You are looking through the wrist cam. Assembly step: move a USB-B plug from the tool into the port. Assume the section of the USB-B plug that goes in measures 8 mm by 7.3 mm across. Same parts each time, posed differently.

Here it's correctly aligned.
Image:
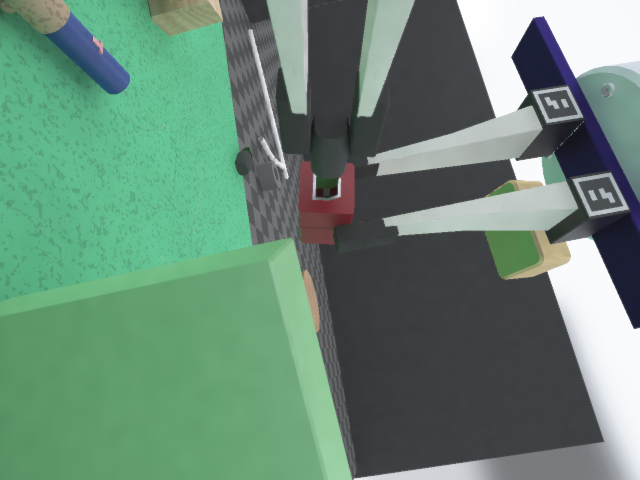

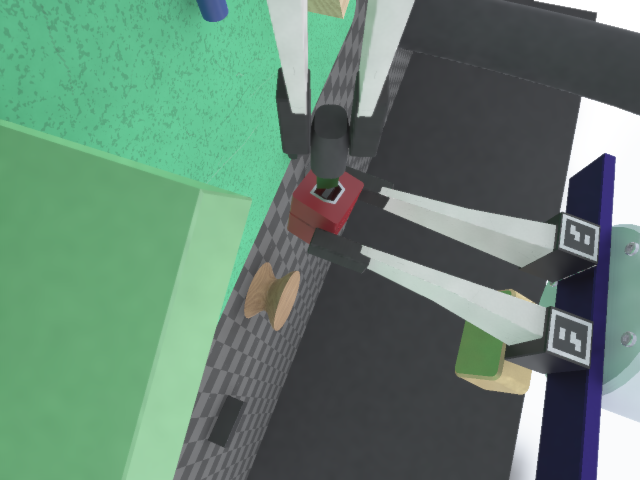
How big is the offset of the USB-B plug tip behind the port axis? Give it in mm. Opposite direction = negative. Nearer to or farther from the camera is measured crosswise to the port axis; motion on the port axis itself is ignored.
-1

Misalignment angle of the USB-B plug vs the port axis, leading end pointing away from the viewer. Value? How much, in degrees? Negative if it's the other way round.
2.4

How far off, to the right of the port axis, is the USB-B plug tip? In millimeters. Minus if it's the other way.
-2

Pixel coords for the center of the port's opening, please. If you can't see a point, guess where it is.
(328, 189)

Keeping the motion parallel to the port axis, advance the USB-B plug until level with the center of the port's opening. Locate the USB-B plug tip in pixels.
(323, 190)

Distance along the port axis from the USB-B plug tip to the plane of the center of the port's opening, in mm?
9 mm

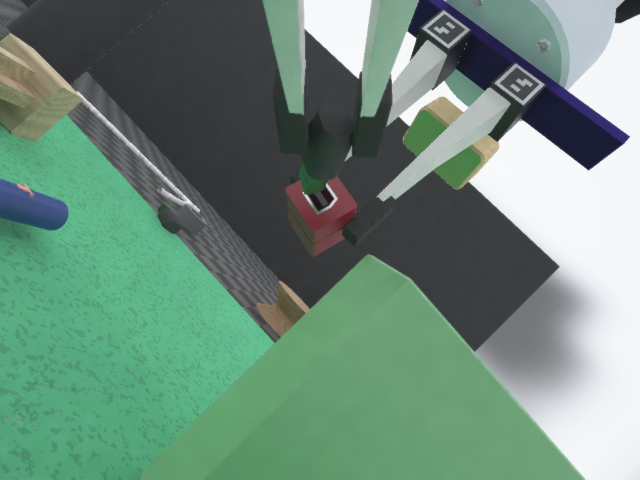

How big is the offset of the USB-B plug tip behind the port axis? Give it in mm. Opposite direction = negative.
-1

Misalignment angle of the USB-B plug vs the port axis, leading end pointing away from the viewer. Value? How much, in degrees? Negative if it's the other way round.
-7.9

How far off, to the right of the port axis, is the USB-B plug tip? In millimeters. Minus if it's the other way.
-4

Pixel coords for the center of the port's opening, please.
(321, 197)

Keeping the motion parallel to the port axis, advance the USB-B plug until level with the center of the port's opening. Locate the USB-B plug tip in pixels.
(311, 199)

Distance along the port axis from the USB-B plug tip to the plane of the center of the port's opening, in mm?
12 mm
